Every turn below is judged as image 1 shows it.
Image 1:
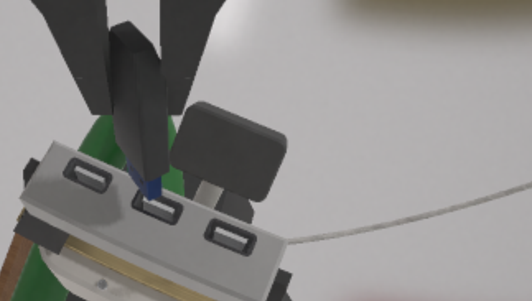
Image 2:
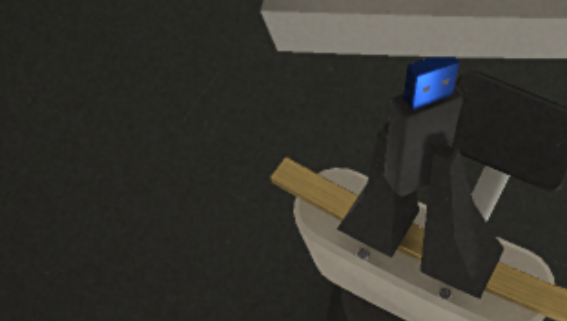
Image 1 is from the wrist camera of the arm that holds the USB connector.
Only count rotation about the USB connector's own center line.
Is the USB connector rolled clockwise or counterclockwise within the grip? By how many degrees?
31° counterclockwise
